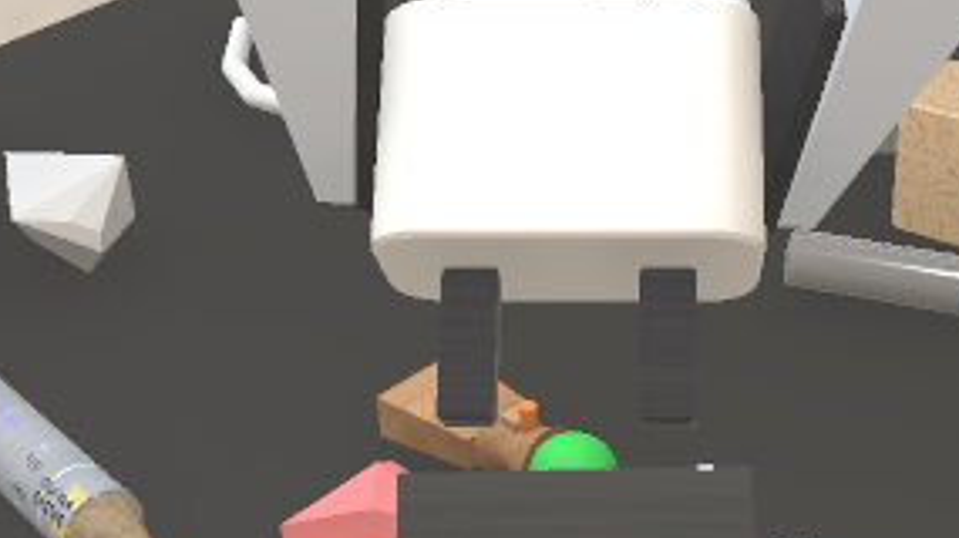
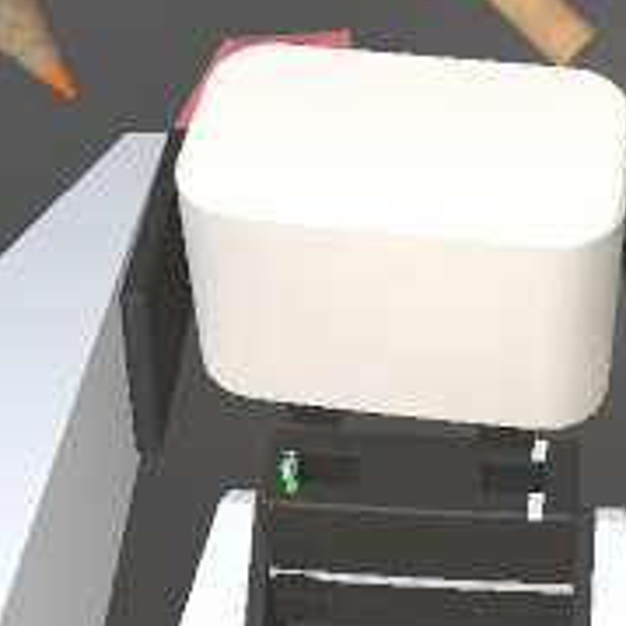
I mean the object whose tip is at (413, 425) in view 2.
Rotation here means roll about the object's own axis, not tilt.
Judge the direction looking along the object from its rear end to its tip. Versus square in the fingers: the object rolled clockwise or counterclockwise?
Clockwise
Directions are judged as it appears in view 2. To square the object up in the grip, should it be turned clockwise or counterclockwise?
Counterclockwise
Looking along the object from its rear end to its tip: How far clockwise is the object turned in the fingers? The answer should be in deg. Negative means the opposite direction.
9.4
